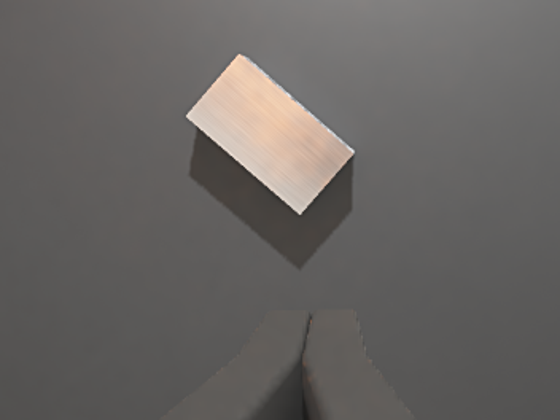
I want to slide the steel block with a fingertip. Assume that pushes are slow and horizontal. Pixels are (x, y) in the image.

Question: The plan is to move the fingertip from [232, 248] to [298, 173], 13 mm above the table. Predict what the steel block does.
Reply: It slides, and turns counterclockwise by about 30° (seen from above).
